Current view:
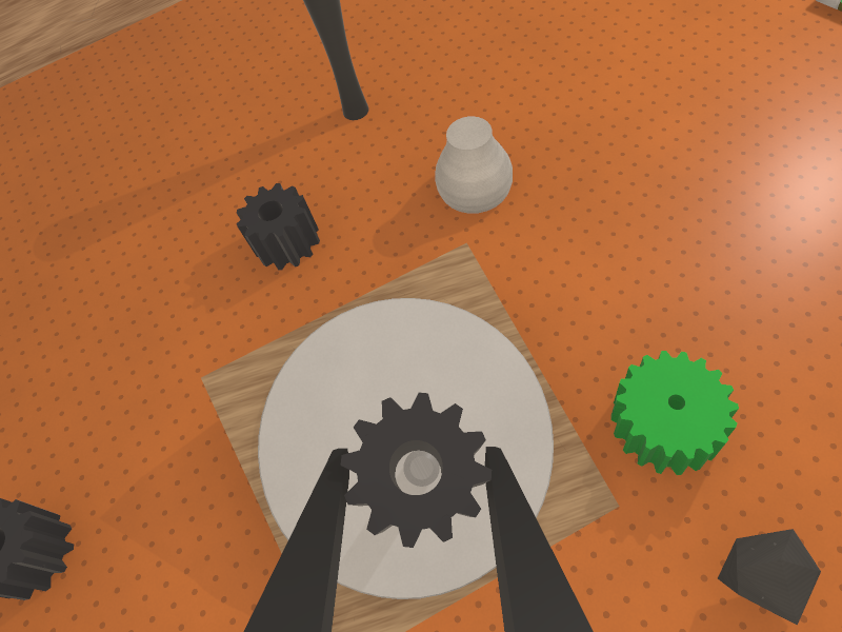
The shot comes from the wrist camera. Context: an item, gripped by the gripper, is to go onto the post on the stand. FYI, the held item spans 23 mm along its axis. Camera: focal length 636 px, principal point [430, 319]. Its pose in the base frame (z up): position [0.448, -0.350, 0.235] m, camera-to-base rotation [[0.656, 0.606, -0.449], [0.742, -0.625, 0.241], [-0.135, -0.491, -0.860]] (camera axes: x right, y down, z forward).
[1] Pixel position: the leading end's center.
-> [418, 473]
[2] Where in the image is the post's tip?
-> [421, 467]
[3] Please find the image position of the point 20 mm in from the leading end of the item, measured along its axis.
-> [416, 468]
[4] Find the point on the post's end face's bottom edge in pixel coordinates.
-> [421, 479]
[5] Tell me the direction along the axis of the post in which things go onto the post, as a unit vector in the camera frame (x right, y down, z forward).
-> [-0.02, 0.23, 0.97]
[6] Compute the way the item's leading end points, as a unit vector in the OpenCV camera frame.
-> [0.00, 0.29, 0.96]
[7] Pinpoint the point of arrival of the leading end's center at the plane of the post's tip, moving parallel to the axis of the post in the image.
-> [418, 473]
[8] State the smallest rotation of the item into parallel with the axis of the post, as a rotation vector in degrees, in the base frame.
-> [2, 3, 0]
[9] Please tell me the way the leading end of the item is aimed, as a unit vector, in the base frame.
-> [-0.25, 0.05, -0.97]
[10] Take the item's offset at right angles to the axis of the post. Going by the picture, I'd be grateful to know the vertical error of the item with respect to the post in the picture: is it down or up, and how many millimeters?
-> Down, 1.5 mm
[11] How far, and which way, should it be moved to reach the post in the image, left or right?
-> 0.9 mm right
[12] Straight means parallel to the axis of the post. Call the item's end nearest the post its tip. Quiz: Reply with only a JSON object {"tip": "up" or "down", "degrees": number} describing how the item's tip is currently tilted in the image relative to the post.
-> {"tip": "down", "degrees": 3.7}
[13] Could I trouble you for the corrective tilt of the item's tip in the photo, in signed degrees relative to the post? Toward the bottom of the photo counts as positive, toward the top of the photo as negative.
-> -3.7°
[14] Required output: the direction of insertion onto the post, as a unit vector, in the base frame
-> [-0.31, 0.08, -0.95]
